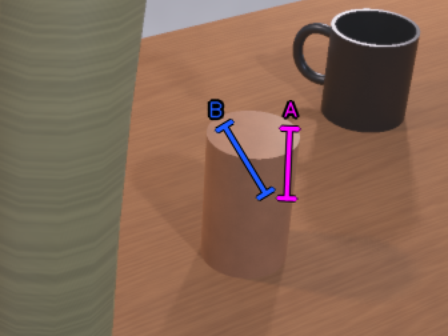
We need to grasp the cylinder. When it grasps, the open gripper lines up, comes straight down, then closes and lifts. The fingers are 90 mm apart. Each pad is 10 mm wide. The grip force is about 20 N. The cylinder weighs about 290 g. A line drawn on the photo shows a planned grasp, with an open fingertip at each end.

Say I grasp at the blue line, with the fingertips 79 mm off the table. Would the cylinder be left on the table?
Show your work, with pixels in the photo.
Open fingertips: (224, 126) and (265, 193)
Way in: clear.
The fingers overlap it by 22 mm from their tips.
Width at the pads: 63 mm
Once gripped, the pads press on it head-on.
Weight: about 290 g
Center of mass: (248, 195), 3 mm horizontally from the middle of where it's gripped
The pads can hold that.
Answer: No
